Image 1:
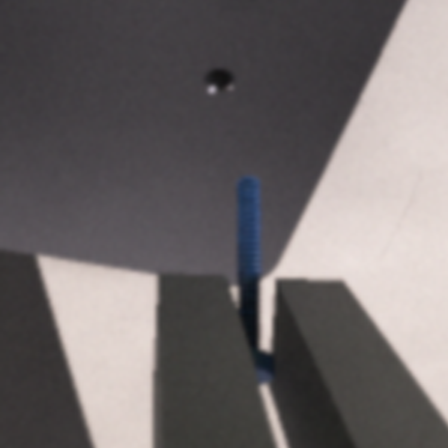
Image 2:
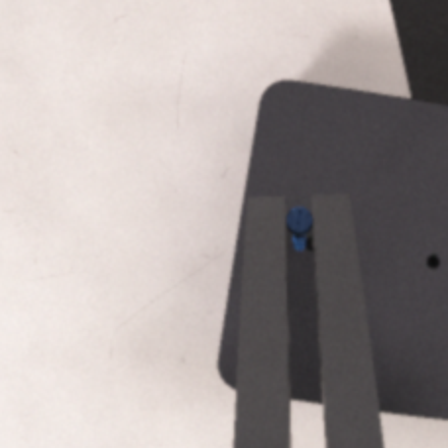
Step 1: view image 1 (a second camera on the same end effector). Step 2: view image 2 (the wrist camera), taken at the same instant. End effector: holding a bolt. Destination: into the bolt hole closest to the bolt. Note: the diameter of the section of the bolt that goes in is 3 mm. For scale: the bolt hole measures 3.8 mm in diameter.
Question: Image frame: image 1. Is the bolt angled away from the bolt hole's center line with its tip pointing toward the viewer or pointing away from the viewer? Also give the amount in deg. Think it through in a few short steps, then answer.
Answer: If it were straight, the bolt would be seen about 47° from end-on
It's seen about 57° from end-on
Its tail end leans 57 - 47 = 10° away from the viewer, so its tip points toward the viewer
Answer: toward, 10°

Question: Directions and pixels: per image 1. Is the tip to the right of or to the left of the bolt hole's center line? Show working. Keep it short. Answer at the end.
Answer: Tip at [248, 182], bolt hole at [219, 80]
Gap along the axis ≈ 19.6 mm
Pushed straight in, it lands at [243, 78]
Its miss has a component of 24.0 px to the right
Scale that way ≈ 7.3 px/mm
Offset = 24.0 / 7.3 = 3.3 mm
Answer: right

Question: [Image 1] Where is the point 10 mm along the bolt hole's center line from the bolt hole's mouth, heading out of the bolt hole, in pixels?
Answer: [220, 131]

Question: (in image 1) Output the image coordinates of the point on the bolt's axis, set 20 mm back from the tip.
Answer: [249, 327]

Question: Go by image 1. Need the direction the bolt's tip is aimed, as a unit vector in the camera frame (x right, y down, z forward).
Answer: [0.04, -0.84, 0.55]

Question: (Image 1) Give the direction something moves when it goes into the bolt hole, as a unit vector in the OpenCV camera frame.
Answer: [0.03, -0.72, 0.69]

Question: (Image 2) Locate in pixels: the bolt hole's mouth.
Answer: [311, 243]

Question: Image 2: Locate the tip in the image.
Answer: [299, 245]

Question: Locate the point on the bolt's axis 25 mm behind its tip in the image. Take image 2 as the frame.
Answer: [299, 221]

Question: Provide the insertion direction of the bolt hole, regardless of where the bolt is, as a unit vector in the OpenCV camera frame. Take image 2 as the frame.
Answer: [-0.01, 0.12, 0.99]

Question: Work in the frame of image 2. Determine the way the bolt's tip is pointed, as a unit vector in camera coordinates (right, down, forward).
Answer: [-0.01, 0.30, 0.95]

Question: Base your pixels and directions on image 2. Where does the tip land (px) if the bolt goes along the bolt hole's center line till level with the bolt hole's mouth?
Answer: [299, 246]

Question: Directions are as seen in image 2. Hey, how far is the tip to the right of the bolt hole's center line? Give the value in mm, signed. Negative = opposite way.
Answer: -3.2

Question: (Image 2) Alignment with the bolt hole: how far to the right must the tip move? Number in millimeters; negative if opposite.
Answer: 3.2

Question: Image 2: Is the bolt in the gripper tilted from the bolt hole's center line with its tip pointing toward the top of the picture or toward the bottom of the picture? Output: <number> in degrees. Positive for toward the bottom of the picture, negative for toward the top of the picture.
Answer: 10

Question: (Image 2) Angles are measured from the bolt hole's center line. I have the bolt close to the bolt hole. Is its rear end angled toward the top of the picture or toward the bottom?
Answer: Top
